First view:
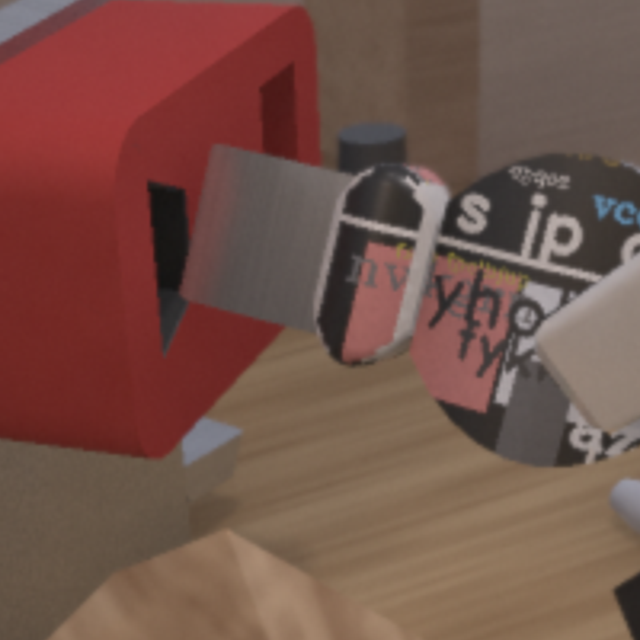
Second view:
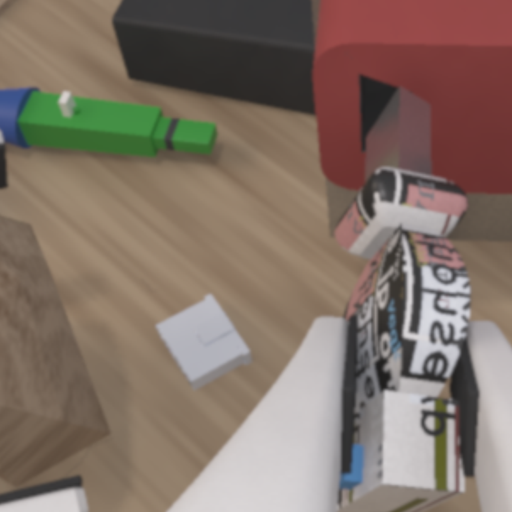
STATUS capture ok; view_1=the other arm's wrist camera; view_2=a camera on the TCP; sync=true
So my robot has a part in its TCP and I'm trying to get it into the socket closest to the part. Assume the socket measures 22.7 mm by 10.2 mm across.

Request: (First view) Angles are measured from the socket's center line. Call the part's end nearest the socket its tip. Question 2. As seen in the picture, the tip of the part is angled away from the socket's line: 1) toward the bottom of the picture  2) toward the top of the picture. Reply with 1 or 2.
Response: 2
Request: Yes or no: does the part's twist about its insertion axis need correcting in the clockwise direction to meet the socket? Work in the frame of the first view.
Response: No
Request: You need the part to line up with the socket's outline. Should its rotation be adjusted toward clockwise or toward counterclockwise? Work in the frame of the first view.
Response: It should be adjusted toward counterclockwise.
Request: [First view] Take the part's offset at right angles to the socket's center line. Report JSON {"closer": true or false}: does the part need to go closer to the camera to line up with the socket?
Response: {"closer": true}
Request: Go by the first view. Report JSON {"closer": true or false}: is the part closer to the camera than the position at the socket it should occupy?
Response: {"closer": false}
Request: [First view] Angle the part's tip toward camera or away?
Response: away
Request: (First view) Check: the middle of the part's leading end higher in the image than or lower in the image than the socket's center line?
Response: Higher
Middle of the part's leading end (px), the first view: (205, 221)
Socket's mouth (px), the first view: (172, 256)
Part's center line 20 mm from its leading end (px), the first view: (356, 258)
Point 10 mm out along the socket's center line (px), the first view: (246, 263)
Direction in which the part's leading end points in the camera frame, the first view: [-0.92, -0.28, 0.27]
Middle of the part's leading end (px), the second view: (401, 115)
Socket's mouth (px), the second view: (385, 115)
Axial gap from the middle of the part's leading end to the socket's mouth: 3.4 mm
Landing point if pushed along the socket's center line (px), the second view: (401, 103)
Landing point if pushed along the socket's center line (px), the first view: (180, 219)
